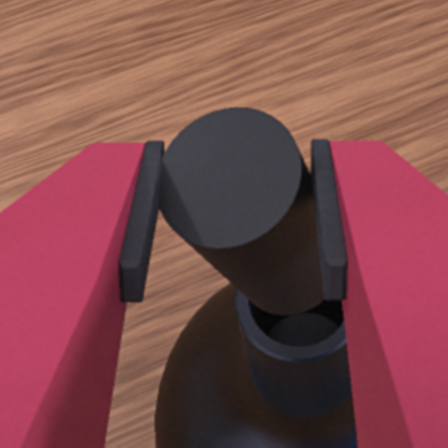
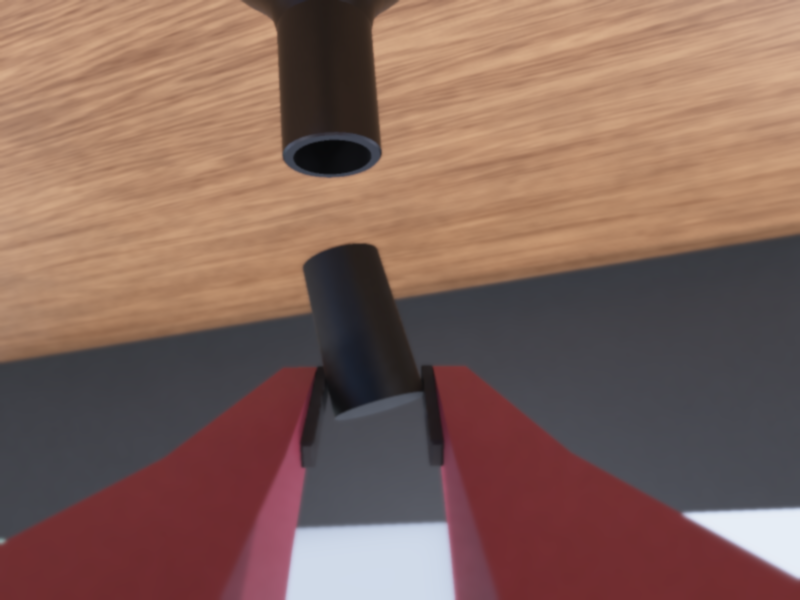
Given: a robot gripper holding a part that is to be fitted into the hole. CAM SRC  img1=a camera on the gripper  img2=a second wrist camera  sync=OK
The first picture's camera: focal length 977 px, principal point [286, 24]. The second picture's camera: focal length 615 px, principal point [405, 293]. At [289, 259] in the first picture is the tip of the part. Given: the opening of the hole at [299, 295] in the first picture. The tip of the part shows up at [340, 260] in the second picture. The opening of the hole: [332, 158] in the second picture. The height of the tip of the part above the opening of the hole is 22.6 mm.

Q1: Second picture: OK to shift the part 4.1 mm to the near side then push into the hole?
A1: Not yet. That move goes the wrong way. Swing the part's back end 11° left and 5° to the far side, pivoting on its tip. Move the part 4.1 mm to the far side. Then guide it straight in.
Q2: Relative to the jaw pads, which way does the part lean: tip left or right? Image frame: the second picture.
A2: left
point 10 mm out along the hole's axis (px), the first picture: [296, 268]
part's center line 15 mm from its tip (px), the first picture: [259, 218]
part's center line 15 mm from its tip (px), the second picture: [361, 336]
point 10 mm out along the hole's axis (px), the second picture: [335, 204]
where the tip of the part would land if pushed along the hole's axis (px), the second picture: [333, 148]
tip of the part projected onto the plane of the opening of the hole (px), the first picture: [296, 321]
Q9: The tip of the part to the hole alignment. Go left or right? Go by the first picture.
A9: right
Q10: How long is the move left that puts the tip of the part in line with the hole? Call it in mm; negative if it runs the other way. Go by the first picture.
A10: -0.9
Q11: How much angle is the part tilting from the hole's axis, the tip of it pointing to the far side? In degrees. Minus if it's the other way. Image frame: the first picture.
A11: 3
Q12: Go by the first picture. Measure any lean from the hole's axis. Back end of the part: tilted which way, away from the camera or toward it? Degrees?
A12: Toward the camera, 3°
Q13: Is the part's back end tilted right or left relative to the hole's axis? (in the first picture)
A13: left
